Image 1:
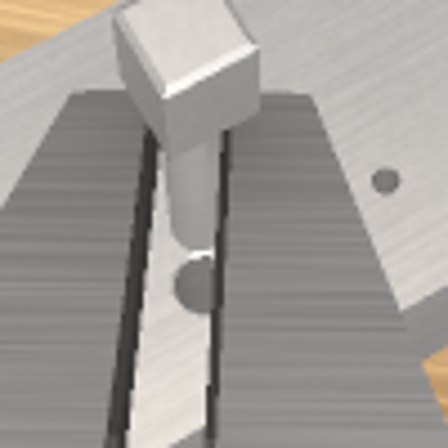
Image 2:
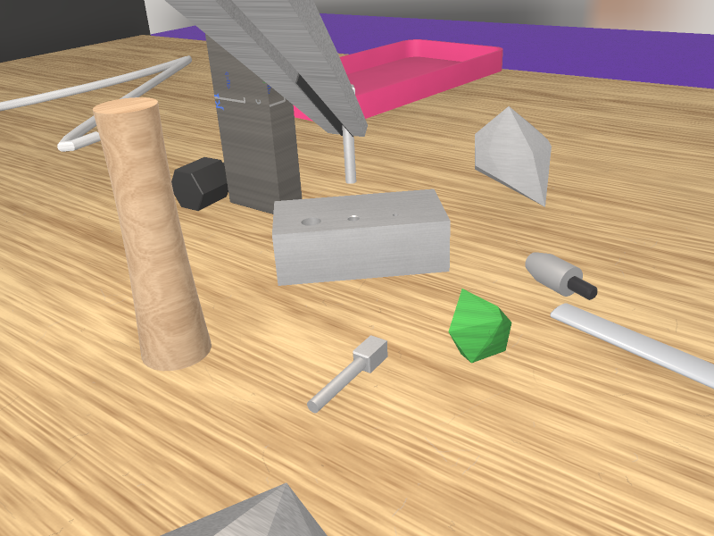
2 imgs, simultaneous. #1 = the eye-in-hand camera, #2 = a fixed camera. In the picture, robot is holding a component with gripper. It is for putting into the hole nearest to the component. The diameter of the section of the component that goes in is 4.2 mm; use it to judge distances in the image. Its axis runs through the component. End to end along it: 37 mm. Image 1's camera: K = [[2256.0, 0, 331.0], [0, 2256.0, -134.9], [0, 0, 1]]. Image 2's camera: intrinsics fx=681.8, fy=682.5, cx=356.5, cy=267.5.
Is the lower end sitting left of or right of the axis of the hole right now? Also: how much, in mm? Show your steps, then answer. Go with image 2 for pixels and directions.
Lower end at (351,181), hole at (353,218)
Gap along the axis ≈ 15.7 mm
Pushed straight in, it lands at (353,218)
Its miss has a component of 0.3 px left
Scale that way ≈ 2.47 px/mm
Offset = 0.3 / 2.47 = 0.1 mm
Answer: 0.1 mm left
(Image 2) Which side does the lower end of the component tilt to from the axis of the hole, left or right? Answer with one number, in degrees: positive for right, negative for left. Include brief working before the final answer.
Lower end at (351,181)
20 mm back along its center line: (348,132)
If it were straight, that would be at (348,132)
The difference has a component of 0.0 px left
At about 2.63 px/mm, that's 0.0 / 2.63 = 0.0 mm
Its tail end leans asin(0.0 / 20) = 0° that way
Answer: 0
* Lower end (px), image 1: (198,223)
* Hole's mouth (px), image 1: (204,283)
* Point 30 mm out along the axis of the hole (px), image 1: (195,156)
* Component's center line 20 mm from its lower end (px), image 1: (192,128)
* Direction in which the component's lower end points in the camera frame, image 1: [-0.03, 0.46, 0.89]
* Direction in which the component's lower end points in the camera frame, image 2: [0.05, 0.88, 0.47]
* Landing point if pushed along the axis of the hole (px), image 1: (203,285)
